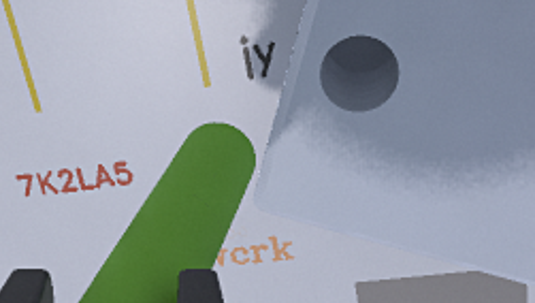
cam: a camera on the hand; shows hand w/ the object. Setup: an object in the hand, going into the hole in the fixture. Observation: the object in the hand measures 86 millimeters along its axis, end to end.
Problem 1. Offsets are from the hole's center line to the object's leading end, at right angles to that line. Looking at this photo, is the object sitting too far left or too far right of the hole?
It's sitting too far left.
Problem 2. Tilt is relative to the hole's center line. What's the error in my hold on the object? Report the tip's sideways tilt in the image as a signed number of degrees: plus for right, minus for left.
3.0°
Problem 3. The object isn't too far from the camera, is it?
Yes, it is.
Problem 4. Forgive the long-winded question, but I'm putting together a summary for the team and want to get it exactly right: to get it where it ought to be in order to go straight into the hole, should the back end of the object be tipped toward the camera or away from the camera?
Away
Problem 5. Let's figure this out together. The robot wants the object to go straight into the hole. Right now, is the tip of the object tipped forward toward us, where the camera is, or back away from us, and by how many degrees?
Back away from us, 1.5 degrees.
